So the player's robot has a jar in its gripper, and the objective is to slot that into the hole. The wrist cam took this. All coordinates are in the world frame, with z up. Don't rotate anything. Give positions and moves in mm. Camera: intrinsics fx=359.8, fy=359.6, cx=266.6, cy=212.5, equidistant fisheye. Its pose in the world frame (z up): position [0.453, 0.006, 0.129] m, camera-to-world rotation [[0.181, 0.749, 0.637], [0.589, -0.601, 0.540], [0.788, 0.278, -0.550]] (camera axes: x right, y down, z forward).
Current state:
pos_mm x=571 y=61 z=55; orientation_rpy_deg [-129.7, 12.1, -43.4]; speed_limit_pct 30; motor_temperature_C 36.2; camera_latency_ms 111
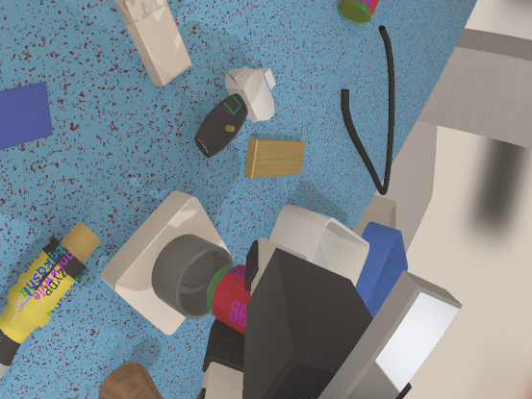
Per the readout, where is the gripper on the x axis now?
571 mm
